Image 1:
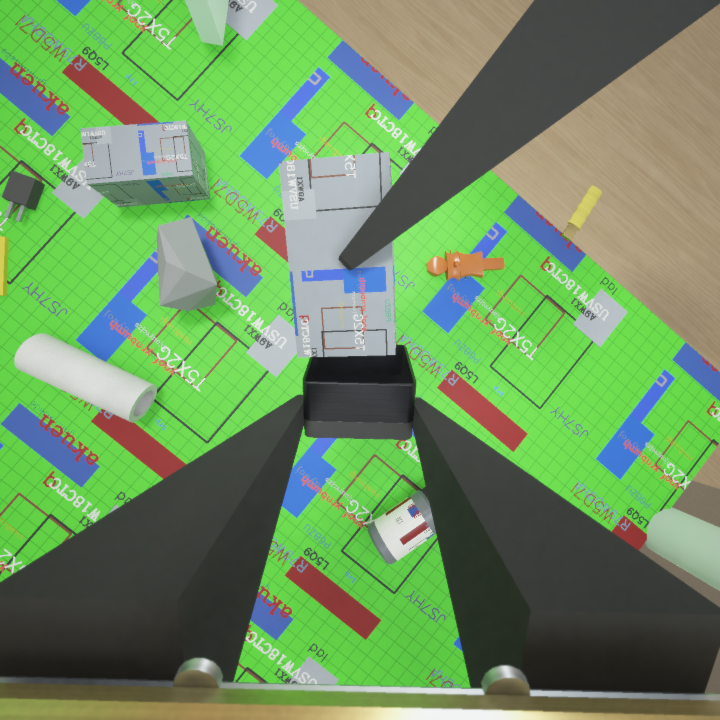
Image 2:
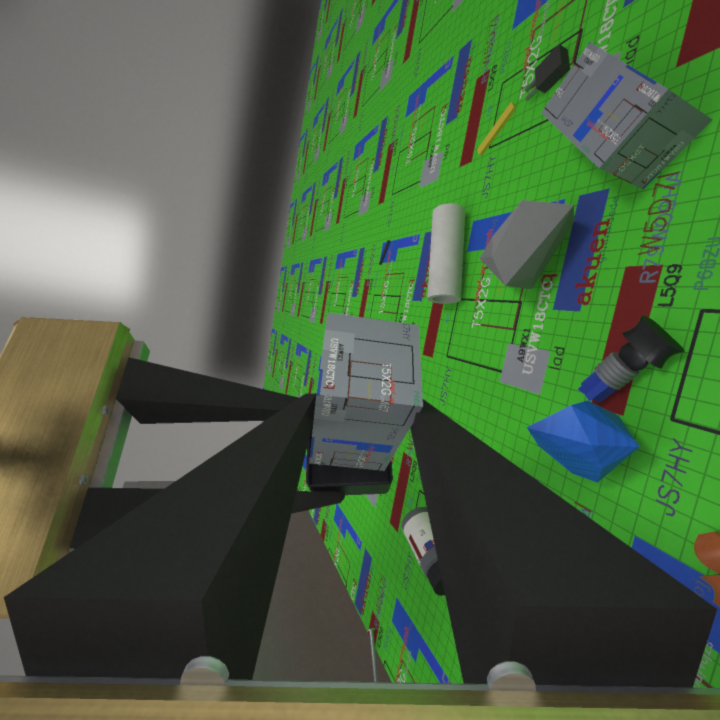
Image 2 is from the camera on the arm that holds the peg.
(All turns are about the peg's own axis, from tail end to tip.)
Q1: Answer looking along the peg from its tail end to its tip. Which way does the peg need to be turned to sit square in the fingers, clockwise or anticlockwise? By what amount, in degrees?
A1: Anticlockwise, 2 degrees

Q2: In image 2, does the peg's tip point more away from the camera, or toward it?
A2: Away
